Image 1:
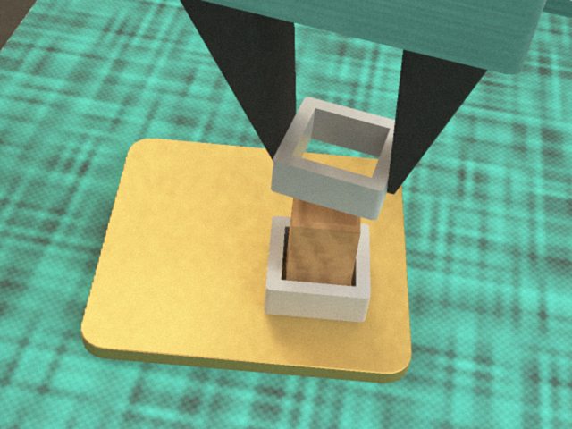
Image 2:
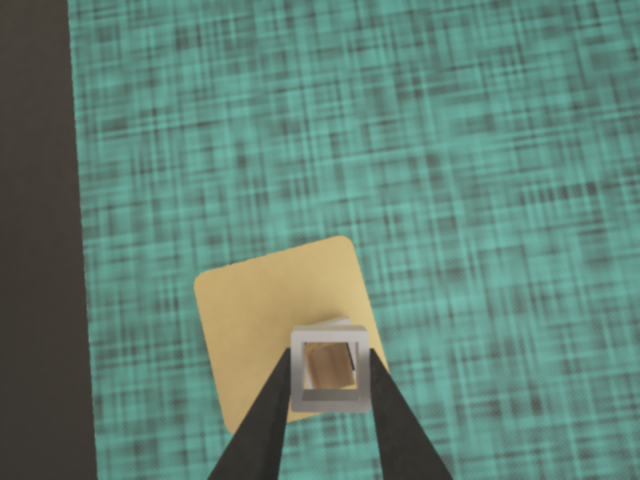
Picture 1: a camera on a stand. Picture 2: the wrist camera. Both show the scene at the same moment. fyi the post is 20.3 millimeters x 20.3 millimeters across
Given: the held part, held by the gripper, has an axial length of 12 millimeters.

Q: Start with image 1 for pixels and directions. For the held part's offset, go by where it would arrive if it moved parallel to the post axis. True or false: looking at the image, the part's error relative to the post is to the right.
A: True

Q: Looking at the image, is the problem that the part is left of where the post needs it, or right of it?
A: It's right of it.

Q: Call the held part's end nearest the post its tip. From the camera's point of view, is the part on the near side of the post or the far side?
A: The far side.

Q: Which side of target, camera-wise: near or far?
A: Far.

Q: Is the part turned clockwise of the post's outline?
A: Yes.

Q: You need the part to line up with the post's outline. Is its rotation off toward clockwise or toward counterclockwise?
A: It's off toward clockwise.

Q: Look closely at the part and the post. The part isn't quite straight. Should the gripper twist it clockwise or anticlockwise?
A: anticlockwise
